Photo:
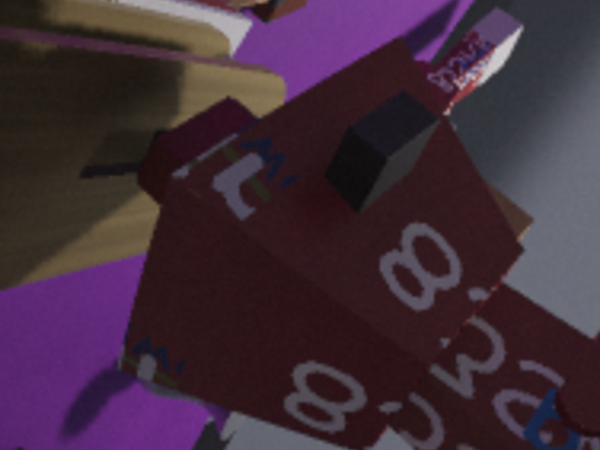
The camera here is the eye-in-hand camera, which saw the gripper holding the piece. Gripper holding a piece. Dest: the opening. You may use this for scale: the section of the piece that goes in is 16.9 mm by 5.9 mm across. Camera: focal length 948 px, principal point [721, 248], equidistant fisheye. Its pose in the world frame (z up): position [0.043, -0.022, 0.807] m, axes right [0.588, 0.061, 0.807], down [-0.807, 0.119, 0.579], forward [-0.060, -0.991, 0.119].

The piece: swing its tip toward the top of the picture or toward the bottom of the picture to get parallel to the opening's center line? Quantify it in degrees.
3° down
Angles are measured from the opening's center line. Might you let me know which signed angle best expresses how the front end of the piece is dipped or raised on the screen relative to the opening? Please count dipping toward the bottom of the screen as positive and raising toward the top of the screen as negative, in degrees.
-3°
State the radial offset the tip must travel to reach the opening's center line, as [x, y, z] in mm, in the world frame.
[-5.1, 2.7, 0.0]
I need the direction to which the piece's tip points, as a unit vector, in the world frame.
[0.05, 0.01, -1.00]
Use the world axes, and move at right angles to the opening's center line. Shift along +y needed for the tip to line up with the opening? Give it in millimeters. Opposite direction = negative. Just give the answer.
3
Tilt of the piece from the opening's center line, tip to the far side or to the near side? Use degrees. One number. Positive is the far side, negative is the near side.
-1
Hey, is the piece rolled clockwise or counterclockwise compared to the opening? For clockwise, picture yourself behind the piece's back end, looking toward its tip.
counterclockwise
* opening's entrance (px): [130, 152]
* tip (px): [188, 133]
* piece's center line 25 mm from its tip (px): [351, 273]
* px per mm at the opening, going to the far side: 3.7
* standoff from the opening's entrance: 4 mm
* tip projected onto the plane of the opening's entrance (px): [164, 113]
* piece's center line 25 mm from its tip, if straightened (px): [357, 264]
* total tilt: 3°
